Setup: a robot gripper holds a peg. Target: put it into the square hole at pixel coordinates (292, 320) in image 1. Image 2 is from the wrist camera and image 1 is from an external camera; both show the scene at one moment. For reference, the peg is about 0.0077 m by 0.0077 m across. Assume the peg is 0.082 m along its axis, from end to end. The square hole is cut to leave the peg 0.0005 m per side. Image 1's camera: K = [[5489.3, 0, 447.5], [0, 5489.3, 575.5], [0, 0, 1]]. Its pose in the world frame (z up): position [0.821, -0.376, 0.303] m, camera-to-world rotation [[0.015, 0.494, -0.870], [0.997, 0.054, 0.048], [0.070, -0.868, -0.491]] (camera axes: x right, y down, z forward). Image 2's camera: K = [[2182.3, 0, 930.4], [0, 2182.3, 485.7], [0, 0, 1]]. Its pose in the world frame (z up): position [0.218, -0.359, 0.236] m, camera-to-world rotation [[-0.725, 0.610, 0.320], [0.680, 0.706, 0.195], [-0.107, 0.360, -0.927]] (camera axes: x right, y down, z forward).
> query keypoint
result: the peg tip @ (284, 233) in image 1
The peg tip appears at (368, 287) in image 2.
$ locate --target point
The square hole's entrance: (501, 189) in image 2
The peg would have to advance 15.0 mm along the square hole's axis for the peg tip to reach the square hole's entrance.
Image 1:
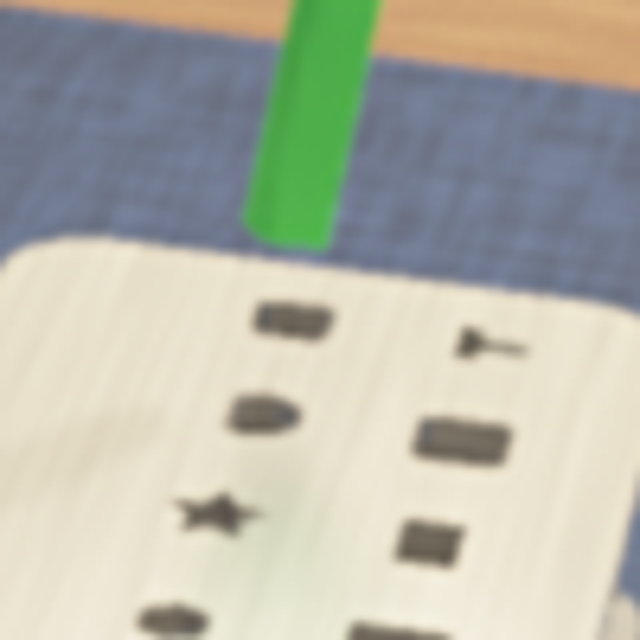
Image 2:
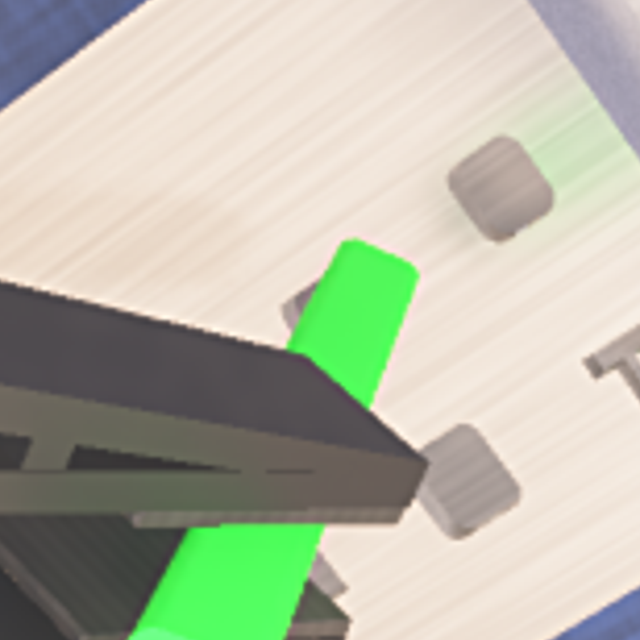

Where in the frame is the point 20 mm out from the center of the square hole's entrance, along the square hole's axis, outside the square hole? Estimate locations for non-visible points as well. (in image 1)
(303, 150)

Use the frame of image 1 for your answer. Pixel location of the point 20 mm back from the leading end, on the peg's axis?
(325, 51)

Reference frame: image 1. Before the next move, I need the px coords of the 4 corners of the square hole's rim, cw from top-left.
(259, 297), (339, 307), (326, 343), (245, 332)

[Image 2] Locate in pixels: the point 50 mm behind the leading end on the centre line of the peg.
(276, 490)

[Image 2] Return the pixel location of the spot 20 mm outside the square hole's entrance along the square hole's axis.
(434, 243)

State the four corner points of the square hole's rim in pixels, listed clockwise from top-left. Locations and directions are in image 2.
(438, 175), (509, 127), (563, 203), (493, 250)

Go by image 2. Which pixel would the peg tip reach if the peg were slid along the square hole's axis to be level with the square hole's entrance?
(421, 244)

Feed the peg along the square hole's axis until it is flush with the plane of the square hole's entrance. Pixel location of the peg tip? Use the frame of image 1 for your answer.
(277, 362)

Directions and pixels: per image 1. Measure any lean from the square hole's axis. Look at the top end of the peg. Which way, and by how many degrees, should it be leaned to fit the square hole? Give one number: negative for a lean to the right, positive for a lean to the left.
+9°

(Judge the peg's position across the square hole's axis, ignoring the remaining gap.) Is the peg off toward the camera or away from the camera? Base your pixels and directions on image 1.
toward the camera

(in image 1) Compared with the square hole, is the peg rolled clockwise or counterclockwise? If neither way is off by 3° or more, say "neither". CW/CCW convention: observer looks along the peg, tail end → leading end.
Counterclockwise

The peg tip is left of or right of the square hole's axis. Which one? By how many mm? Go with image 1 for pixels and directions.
Left, 1 mm

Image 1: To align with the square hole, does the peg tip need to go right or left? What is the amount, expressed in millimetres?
Right, 1 mm

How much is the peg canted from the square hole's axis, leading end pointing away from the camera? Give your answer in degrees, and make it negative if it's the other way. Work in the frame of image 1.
-9

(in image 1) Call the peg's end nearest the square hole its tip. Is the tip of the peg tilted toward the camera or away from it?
toward
